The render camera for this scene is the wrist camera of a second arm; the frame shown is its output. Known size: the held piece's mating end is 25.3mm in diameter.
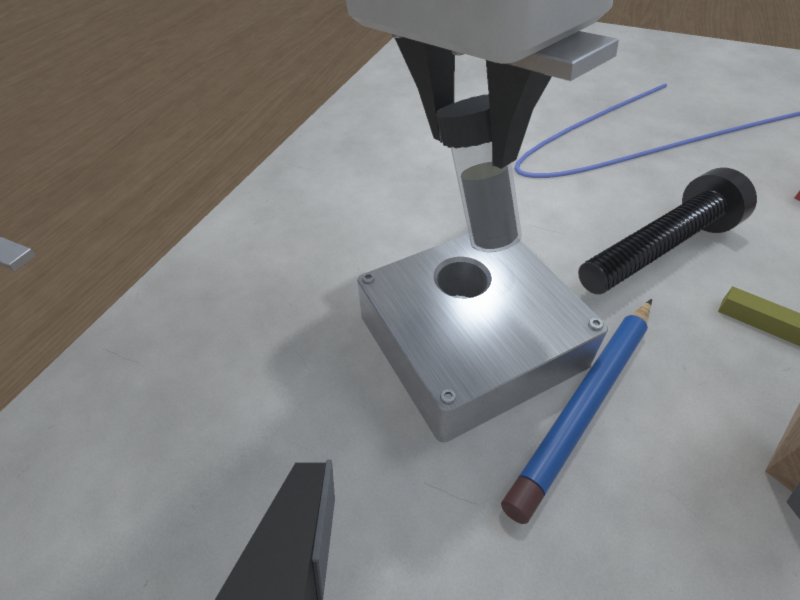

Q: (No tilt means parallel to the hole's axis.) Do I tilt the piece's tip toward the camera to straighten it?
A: No.

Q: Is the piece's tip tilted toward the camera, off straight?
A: Yes.

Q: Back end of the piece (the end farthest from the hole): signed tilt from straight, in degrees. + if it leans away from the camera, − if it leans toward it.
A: 14.0°

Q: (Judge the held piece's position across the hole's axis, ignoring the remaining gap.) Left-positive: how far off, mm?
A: -14 mm

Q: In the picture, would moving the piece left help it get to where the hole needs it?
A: Yes

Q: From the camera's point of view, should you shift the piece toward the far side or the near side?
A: The near side

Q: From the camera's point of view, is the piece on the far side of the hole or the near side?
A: The far side

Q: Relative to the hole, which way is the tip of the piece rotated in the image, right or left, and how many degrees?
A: Right, 17.0 degrees
